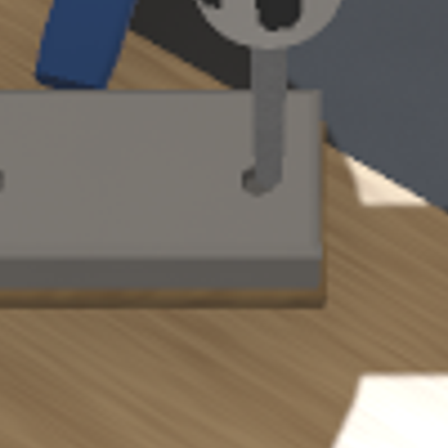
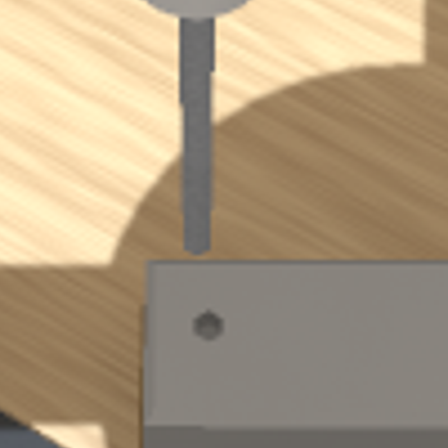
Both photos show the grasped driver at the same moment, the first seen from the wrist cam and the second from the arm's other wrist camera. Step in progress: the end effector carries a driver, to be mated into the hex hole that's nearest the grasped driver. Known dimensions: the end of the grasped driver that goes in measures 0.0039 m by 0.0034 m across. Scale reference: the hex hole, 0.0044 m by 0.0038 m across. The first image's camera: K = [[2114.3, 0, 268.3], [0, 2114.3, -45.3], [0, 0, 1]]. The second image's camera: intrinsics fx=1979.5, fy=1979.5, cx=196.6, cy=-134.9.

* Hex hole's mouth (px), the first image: [256, 180]
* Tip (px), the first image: [268, 175]
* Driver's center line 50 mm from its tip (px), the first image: [268, 36]
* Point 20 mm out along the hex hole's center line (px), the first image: [256, 134]
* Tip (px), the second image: [196, 243]
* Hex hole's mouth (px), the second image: [208, 324]
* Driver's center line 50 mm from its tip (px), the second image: [196, 41]
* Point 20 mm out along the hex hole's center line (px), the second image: [209, 259]
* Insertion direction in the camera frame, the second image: [0.00, 0.61, 0.80]
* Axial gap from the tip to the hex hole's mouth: 16.0 mm
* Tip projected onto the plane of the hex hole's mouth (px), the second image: [196, 296]
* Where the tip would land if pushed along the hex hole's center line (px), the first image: [268, 210]

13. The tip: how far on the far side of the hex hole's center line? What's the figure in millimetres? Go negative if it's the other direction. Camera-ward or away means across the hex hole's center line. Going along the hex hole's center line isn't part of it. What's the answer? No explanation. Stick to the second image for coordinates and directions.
4.3

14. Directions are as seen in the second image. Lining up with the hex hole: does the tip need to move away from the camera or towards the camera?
Towards

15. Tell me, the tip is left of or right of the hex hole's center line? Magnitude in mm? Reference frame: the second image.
Left, 1.7 mm

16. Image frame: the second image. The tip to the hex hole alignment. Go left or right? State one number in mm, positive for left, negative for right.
-1.7

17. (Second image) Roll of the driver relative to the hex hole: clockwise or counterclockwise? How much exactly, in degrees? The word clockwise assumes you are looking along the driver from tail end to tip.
Can't tell exactly from this view: probably between 14° clockwise and 24° counterclockwise. A closer look or another angle would help.

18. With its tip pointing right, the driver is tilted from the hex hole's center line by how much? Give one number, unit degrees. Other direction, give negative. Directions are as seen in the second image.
0
